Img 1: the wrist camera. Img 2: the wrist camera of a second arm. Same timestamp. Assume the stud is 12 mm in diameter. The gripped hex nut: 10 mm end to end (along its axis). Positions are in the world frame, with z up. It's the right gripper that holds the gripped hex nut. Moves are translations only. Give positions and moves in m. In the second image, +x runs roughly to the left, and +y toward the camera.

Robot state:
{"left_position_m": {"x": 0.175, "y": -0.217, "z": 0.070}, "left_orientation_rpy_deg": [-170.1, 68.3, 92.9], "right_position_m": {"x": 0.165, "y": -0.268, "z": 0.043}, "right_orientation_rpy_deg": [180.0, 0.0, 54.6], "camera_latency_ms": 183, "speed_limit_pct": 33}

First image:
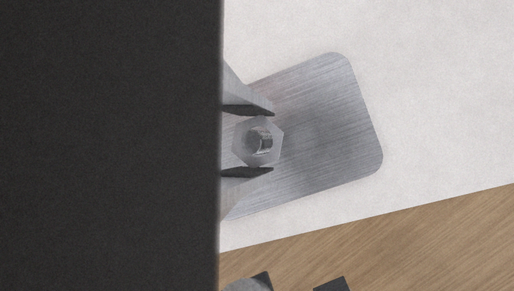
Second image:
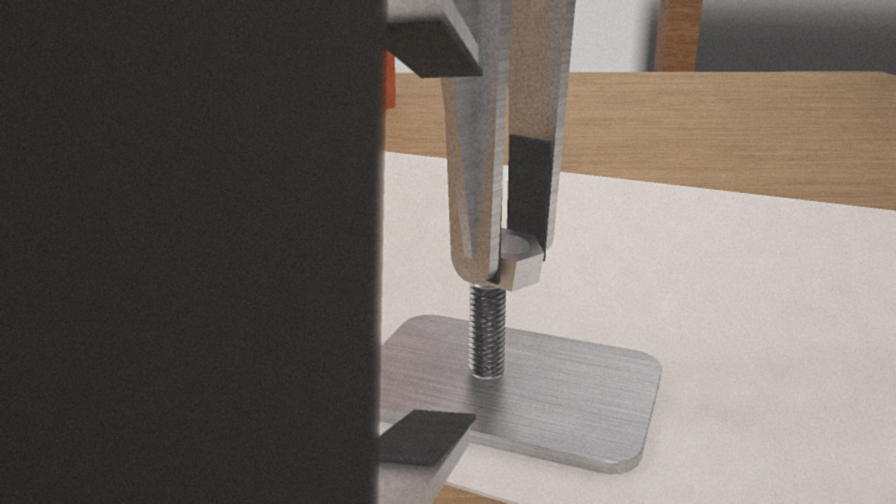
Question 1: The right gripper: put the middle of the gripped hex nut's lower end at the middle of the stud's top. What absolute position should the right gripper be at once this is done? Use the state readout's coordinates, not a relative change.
{"x": 0.170, "y": -0.271, "z": 0.040}

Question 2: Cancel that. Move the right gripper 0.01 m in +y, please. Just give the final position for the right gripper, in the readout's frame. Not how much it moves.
{"x": 0.165, "y": -0.258, "z": 0.043}

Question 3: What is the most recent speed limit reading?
33%
